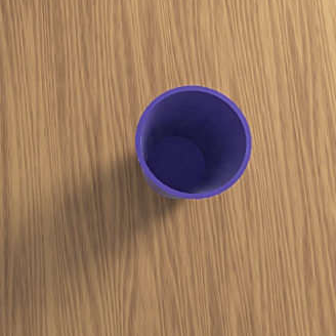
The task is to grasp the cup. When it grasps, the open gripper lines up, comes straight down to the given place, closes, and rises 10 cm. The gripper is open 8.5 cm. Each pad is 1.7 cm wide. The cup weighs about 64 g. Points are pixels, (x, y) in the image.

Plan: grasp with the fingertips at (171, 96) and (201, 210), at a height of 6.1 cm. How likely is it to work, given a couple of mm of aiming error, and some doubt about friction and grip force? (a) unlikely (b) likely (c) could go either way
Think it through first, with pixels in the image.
Way in: clear.
The fingers overlap it by 2.8 cm from their tips.
Width at the pads: 7.7 cm
Once gripped, the pads press on it head-on.
Weight: about 64 g
Center of mass: (182, 155), 0.1 cm horizontally from the middle of where it's gripped
The pads can hold that.
Answer: b
